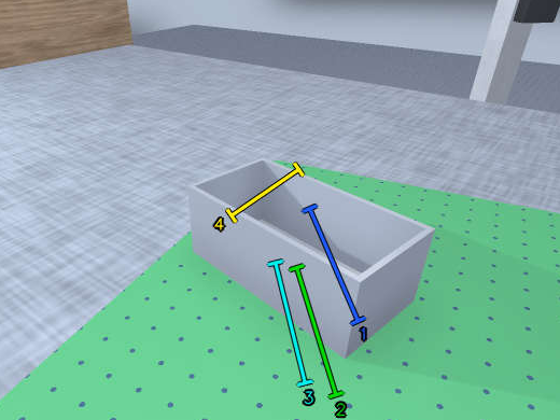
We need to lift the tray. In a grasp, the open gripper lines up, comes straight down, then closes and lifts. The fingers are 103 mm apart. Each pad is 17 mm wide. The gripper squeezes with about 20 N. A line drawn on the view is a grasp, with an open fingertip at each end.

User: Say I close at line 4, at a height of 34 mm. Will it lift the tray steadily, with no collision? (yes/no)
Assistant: yes
